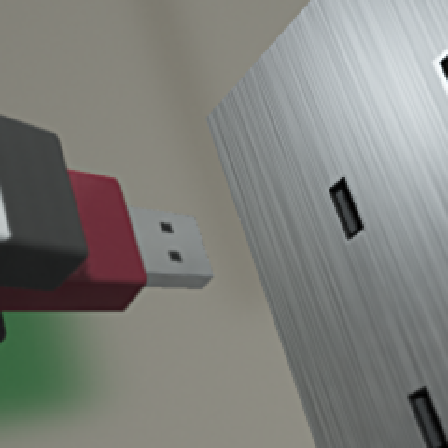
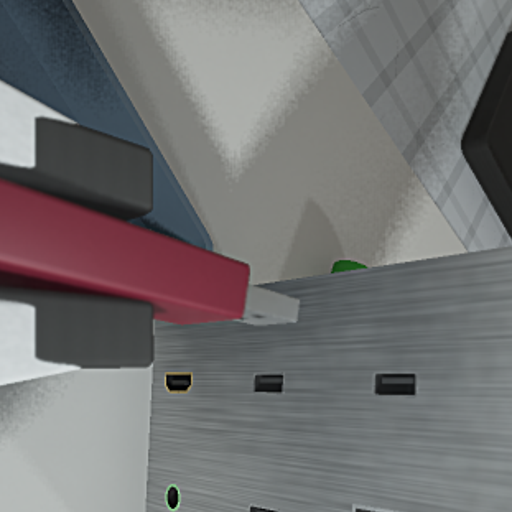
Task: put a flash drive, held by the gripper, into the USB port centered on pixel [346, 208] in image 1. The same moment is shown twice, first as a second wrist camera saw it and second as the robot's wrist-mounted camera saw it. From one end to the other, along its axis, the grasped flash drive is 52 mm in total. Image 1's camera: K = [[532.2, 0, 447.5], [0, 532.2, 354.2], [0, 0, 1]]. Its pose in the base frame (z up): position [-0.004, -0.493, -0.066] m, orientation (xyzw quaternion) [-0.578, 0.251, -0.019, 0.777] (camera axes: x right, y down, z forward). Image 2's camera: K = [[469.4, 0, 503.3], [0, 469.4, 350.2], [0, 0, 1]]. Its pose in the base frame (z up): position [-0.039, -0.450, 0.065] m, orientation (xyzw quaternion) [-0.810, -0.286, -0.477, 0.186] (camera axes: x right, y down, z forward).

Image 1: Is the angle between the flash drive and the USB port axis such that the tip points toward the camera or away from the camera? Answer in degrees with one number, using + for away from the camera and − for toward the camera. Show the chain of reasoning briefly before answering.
Tip at x=199, y=252
10 mm back along its center line: x=136, y=246
If it were straight, that would be at x=139, y=242
The difference has a component of 3.0 px away from the camera
At about 3.69 px/mm, that's 3.0 / 3.69 = 0.8 mm
Its rear end leans asin(0.8 / 10) = 5° that way, so its tip points toward the camera
Answer: -5
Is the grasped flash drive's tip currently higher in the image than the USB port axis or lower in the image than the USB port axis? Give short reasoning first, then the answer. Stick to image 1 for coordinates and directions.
Tip at x=199, y=252, USB port at x=346, y=208
Gap along the axis ≈ 26.1 mm
Pushed straight in, it lands at x=311, y=271
Its miss has a component of 69.3 px down in the image
Scale that way ≈ 4.88 px/mm
Offset = 69.3 / 4.88 = 14.2 mm
Answer: Lower
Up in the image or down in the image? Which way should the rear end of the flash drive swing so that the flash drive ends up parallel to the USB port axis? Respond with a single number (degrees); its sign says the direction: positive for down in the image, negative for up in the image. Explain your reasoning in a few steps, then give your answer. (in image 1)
Tip at x=199, y=252
10 mm back along its center line: x=136, y=246
If it were straight, that would be at x=139, y=242
The difference has a component of 5.0 px down in the image
At about 6.47 px/mm, that's 5.0 / 6.47 = 0.8 mm
Its rear end leans asin(0.8 / 10) = 5° that way, so its tip points up in the image
Answer: -5
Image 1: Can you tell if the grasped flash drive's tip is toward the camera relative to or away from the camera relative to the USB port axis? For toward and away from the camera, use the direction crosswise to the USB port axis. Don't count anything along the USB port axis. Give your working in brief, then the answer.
Image 1: tip at x=199, y=252, USB port at x=346, y=208
Image 2: tip at x=278, y=312, USB port at x=394, y=384
Let g be the gap along the axis, d the offset away from image 1's camera, and s the offset downward in image 1
s ≈ 14.2 mm
In image 1 it looks 21.5 mm out along the axis: 0.69 g + 0.72 d - 0.07 s = 21.5
In image 2 it looks 22.1 mm out along the axis: 0.66 g - 0.5 d + 0.56 s = 22.1
Solving: g = 26.1 mm, d = 6.2 mm
Answer: Away
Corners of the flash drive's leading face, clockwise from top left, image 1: x=195, y=215, x=215, y=277, x=202, y=290, x=183, y=229
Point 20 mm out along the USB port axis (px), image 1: x=266, y=182
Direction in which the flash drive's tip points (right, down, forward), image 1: [0.59, -0.06, 0.80]
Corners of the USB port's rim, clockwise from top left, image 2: x=375, y=373, x=415, y=373, x=415, y=395, x=374, y=394
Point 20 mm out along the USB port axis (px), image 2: x=325, y=385
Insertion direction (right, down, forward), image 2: [0.48, 0.06, 0.88]
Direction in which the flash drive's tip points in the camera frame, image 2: [0.48, 0.17, 0.86]
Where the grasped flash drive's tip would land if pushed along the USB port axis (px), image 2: x=374, y=326
